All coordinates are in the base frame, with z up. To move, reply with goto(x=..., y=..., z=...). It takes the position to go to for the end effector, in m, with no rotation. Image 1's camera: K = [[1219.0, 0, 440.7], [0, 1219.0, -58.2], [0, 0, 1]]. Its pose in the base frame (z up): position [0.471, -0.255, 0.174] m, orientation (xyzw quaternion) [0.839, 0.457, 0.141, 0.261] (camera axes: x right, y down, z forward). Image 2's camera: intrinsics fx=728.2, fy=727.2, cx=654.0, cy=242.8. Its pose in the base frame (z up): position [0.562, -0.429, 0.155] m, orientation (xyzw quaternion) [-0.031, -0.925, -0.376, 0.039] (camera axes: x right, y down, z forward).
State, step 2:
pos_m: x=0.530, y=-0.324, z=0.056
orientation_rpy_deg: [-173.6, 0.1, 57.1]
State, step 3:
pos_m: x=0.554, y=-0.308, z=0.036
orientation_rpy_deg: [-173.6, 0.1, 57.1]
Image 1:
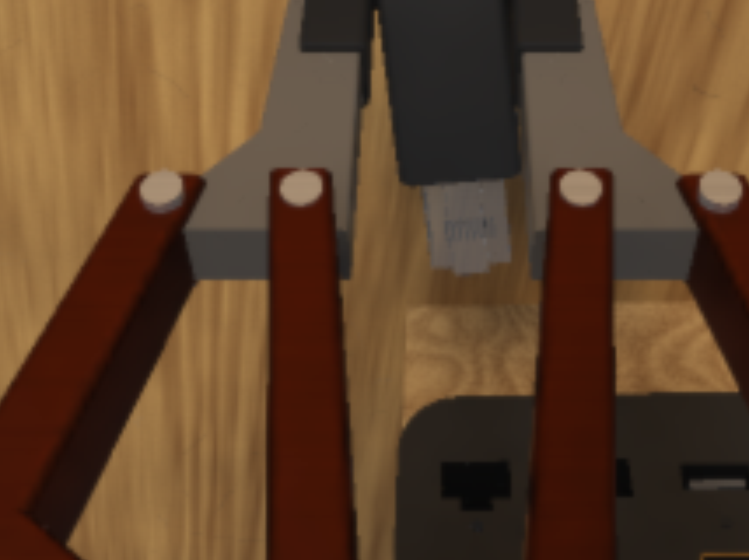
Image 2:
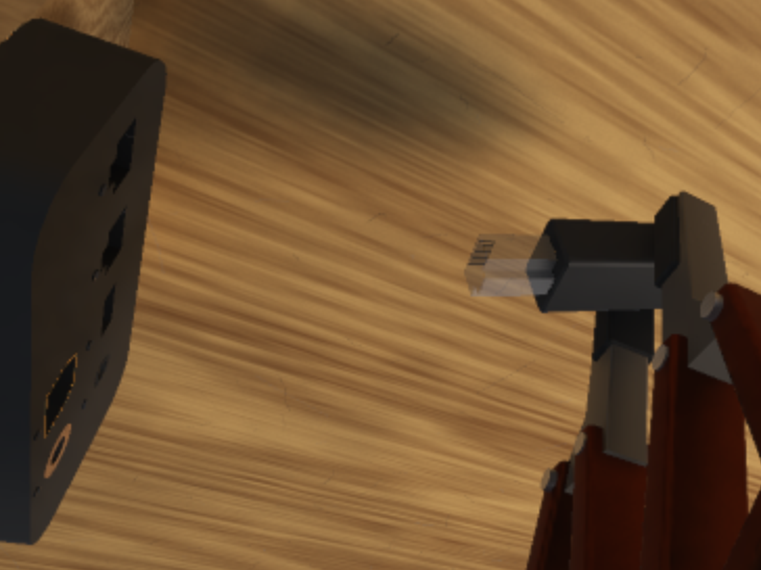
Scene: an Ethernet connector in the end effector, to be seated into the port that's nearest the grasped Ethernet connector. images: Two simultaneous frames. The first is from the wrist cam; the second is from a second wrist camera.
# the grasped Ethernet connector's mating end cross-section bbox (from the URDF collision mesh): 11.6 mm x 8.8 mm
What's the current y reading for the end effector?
-0.308
